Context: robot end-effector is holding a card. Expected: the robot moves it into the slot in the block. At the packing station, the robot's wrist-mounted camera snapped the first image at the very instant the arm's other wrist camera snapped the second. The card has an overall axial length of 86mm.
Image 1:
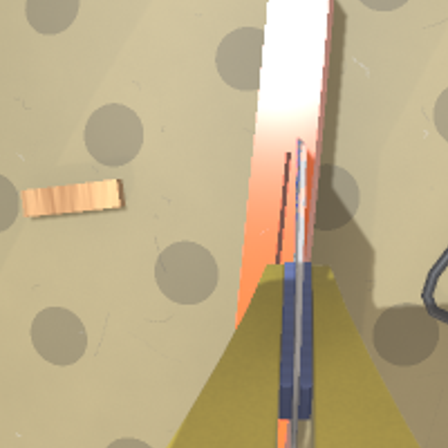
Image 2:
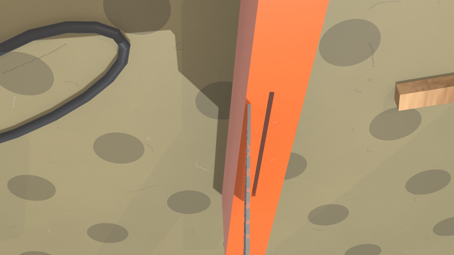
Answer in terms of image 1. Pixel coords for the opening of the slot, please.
(279,250)

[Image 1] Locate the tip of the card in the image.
(296,237)

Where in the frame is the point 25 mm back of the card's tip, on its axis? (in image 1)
(296,252)

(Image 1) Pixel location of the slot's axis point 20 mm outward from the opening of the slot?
(271,258)

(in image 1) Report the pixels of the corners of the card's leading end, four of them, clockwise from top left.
(297,143), (300,143), (294,327), (291,327)

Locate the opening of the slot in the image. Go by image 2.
(261,150)

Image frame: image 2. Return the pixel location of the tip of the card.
(247,163)

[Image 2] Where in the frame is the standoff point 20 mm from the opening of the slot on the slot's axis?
(267,202)

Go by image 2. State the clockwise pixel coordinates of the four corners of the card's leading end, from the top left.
(247,106), (250,106), (246,208), (244,208)

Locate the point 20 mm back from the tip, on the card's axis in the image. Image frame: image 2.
(246,213)

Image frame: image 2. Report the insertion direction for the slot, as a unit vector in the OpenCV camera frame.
[-0.04, -0.76, 0.65]

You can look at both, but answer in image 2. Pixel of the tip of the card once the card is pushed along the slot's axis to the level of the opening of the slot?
(246,158)

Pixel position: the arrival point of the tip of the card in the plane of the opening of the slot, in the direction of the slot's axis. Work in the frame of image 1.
(296,236)

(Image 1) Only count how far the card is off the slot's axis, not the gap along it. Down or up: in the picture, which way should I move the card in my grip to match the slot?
down

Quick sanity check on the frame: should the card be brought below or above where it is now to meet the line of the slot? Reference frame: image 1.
Below

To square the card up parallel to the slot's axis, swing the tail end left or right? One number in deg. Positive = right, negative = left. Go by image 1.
-5

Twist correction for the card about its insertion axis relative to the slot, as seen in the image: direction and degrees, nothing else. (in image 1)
clockwise 4°

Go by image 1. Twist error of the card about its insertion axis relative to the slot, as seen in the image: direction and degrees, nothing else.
counterclockwise 4°

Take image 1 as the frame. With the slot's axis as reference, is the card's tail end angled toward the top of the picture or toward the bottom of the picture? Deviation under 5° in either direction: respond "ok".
ok

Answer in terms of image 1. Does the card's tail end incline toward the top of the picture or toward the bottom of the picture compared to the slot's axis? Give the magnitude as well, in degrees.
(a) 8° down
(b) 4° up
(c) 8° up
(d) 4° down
d
